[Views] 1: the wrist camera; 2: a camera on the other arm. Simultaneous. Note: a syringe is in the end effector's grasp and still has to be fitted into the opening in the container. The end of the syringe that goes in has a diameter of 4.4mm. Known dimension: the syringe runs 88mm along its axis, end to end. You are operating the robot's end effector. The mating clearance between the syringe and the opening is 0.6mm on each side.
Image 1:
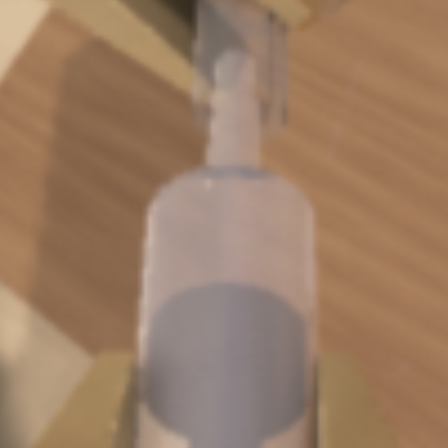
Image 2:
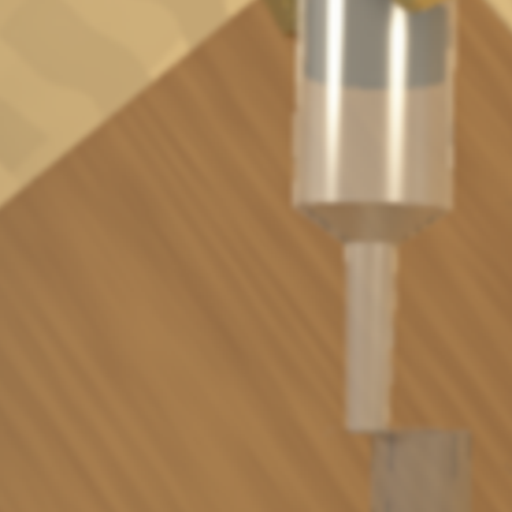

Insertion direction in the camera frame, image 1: [0.01, -0.68, 0.74]
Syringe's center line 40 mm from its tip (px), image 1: (224, 443)
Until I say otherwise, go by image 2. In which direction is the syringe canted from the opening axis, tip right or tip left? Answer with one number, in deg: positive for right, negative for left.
0
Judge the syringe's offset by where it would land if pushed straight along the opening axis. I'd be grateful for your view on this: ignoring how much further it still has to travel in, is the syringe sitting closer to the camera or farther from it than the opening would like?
closer
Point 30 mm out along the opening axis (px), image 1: (232, 382)
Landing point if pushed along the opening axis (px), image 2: (367, 432)
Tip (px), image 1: (235, 65)
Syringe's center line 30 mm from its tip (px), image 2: (375, 77)
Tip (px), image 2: (367, 430)
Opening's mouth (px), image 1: (239, 113)
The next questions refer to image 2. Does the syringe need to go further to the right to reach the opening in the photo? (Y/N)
Y
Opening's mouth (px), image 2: (422, 430)
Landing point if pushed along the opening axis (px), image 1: (235, 64)
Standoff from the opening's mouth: 0 mm
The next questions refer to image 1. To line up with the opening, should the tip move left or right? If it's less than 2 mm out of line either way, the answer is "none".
none
